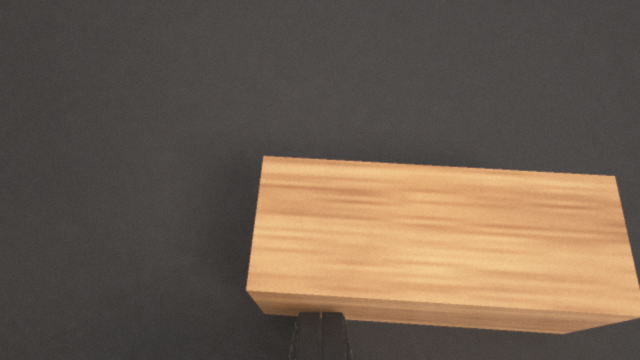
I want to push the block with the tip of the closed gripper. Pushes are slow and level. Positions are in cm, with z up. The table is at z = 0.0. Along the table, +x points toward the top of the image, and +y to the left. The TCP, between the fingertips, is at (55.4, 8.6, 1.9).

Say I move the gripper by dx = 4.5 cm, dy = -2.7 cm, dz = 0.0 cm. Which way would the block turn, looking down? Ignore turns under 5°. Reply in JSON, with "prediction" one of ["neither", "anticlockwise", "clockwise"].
{"prediction": "clockwise"}

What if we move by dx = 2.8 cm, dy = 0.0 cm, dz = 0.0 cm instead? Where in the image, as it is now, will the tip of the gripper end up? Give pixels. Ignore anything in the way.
(320, 249)
